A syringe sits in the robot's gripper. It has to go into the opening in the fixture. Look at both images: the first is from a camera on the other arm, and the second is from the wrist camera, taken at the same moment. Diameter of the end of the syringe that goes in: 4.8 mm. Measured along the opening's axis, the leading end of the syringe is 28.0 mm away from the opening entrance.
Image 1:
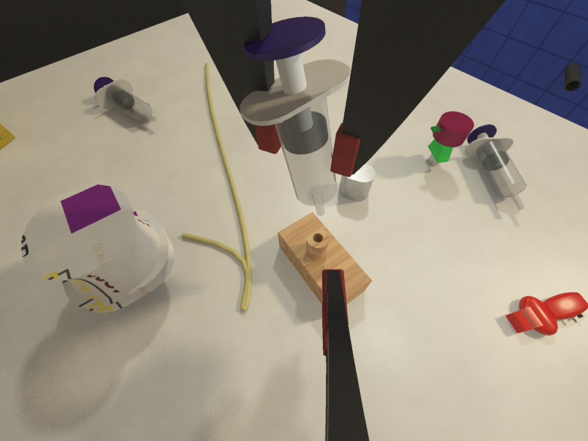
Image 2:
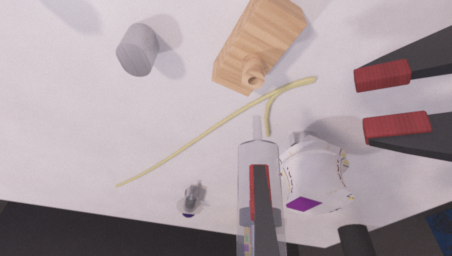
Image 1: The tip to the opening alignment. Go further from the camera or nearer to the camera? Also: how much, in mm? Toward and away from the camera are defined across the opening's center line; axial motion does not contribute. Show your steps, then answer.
Image 1: tip at (320, 212), opening at (317, 237)
Image 2: tip at (256, 116), opening at (253, 81)
Let g be the gap along the axis, d the offset away from image 1's camera, and s the offset to the right in image 1
s ≈ -0.2 mm
In image 1 it looks 12.6 mm out along the axis: 0.47 g + 0.88 d = 12.6
In image 2 it looks 17.6 mm out along the axis: 0.63 g + 0.14 d - 0.77 s = 17.6
Solving: g = 27.8 mm, d = -0.5 mm
=> 0.5 mm further
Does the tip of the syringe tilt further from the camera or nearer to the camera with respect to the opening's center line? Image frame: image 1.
Nearer
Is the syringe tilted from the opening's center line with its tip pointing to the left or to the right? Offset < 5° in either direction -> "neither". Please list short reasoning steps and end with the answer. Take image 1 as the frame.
Tip at (320, 212)
50 mm back along its center line: (302, 126)
If it were straight, that would be at (331, 132)
The difference has a component of 30.1 px to the left
At about 2.87 px/mm, that's 30.1 / 2.87 = 10.5 mm
Its tail end leans asin(10.5 / 50) = 12° that way, so its tip points to the right
=> Right
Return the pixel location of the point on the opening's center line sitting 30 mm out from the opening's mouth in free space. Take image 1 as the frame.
(321, 209)
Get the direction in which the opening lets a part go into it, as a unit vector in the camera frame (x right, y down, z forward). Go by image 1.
[0.00, 0.51, 0.86]
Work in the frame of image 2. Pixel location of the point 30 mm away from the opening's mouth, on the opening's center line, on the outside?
(255, 119)
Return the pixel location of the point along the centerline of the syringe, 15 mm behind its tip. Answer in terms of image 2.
(257, 144)
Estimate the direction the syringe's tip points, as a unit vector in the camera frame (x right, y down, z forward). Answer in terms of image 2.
[0.03, -0.89, 0.46]
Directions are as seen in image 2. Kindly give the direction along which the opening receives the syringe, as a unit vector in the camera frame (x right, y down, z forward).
[0.03, -0.76, 0.65]
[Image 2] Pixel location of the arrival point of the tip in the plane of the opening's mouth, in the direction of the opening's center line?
(254, 81)
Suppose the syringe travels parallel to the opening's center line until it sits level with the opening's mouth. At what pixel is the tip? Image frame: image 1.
(317, 238)
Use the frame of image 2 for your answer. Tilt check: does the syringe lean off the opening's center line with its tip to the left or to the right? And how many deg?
2° right
